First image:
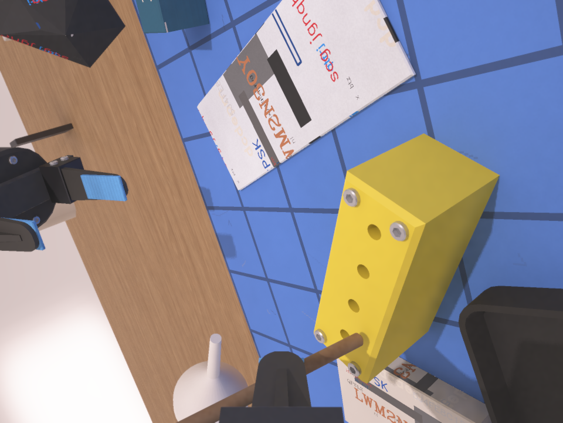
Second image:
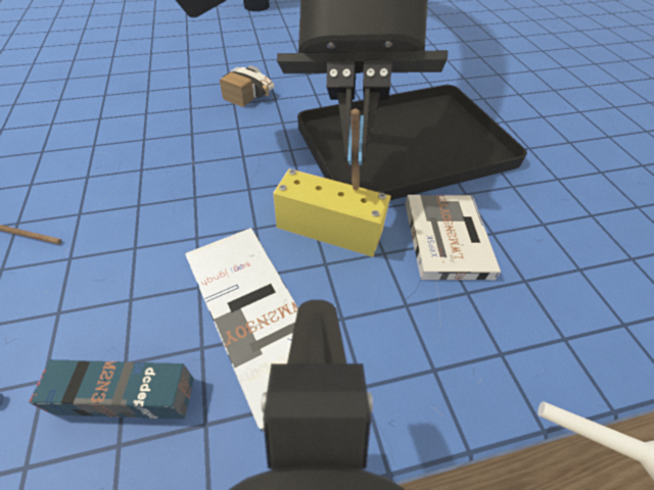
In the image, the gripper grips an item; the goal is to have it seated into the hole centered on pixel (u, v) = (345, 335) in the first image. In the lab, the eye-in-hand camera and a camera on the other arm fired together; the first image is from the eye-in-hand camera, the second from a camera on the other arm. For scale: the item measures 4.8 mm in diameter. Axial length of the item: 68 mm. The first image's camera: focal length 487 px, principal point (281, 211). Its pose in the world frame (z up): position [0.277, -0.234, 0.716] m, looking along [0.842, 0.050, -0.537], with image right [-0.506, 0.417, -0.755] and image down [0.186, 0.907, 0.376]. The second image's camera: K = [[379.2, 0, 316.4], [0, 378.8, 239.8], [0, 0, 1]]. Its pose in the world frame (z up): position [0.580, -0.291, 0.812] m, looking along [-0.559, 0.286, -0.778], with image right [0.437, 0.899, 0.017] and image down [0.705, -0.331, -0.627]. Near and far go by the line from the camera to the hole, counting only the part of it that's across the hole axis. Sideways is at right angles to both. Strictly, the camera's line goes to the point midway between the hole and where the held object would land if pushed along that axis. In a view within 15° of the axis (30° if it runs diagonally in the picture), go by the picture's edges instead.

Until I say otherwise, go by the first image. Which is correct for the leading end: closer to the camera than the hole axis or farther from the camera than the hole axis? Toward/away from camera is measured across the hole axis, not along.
closer
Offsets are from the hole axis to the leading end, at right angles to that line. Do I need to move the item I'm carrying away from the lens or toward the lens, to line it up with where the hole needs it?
I need to move it away from the lens.
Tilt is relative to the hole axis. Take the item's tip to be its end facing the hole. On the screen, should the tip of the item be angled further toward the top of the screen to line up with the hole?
Yes
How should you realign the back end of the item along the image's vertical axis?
Tilt it down
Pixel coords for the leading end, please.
(360, 338)
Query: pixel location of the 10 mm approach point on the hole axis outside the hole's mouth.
(326, 350)
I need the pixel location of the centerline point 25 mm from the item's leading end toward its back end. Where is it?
(301, 368)
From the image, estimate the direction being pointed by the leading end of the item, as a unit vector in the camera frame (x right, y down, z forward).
[0.83, -0.25, 0.50]
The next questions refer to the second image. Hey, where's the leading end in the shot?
(355, 188)
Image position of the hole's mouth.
(363, 200)
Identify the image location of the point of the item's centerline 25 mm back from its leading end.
(355, 164)
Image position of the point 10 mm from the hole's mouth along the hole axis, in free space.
(365, 190)
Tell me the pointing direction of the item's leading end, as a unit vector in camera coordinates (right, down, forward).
[0.09, 0.54, 0.84]
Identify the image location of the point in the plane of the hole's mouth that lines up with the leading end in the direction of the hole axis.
(355, 190)
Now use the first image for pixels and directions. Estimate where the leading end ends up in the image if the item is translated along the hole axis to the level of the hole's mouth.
(364, 335)
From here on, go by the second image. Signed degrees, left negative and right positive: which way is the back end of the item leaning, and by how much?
-5°
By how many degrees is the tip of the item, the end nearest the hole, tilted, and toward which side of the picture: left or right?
5° to the right
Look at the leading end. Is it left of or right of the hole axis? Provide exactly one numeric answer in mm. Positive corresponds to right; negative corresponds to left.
-7.1
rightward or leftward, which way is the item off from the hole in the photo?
leftward
